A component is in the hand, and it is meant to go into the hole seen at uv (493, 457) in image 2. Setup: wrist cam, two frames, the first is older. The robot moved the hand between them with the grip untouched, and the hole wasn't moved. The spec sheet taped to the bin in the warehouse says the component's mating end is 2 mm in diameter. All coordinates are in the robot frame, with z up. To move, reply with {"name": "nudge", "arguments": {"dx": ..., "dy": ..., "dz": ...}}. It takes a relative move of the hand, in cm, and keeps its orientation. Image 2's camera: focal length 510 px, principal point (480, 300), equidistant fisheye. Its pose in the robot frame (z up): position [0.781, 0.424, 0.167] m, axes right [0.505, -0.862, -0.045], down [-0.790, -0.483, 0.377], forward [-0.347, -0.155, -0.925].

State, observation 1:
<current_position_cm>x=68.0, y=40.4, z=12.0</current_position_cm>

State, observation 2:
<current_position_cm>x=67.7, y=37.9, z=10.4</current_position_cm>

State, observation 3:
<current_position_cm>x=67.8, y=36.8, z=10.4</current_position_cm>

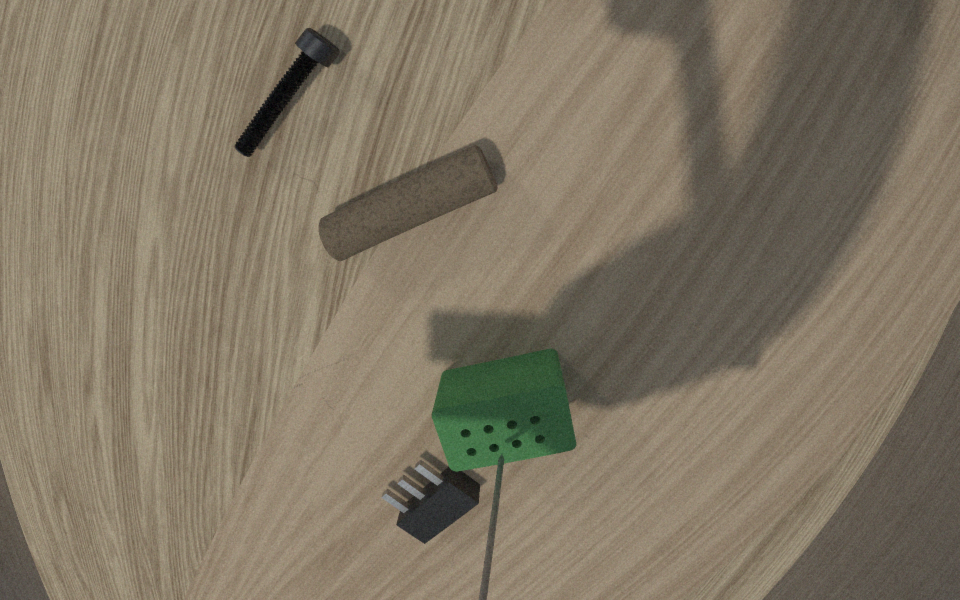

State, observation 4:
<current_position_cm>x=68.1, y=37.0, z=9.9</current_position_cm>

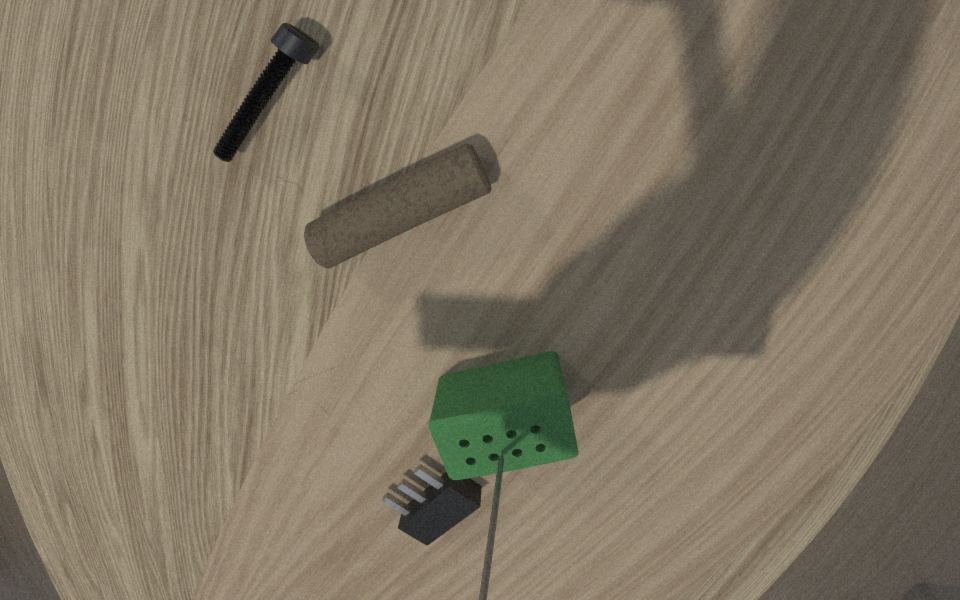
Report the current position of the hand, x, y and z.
x=68.1, y=37.0, z=9.9
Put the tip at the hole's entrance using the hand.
{"name": "nudge", "arguments": {"dx": -0.3, "dy": 0.2, "dz": 0.0}}
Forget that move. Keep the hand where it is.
{"name": "nudge", "arguments": {"dx": 0.0, "dy": 0.0, "dz": 0.0}}
